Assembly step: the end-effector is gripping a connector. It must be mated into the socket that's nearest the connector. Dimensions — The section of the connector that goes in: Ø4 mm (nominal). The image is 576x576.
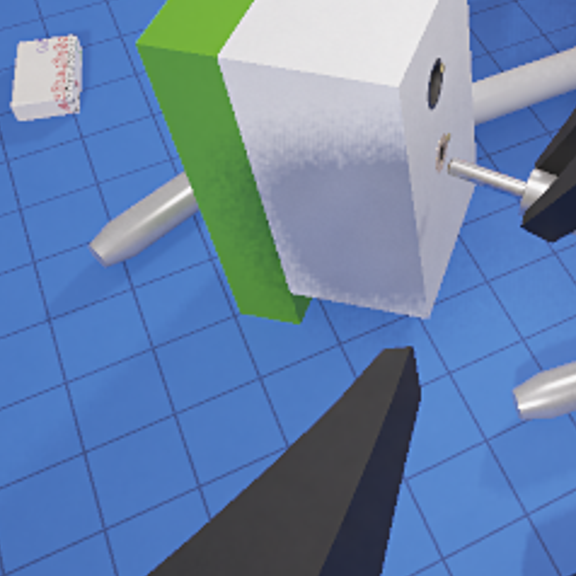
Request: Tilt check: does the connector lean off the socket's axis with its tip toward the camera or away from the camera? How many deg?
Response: toward, 1°
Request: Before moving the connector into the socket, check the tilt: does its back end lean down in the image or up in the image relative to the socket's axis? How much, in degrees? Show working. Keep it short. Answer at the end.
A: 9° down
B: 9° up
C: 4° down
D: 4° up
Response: Tip at (449, 165)
10 mm back along its center line: (492, 180)
If it were straight, that would be at (494, 172)
The difference has a component of 7.5 px down in the image
At about 4.61 px/mm, that's 7.5 / 4.61 = 1.6 mm
Its back end leans asin(1.6 / 10) = 9° that way, so its tip points up in the image
Final answer: A
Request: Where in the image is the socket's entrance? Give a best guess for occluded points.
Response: (441, 153)
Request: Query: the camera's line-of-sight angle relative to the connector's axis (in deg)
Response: 79°
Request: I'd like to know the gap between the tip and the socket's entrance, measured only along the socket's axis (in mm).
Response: 2.5 mm
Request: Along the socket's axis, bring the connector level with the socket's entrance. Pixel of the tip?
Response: (438, 163)
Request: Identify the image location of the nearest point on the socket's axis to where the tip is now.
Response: (452, 155)
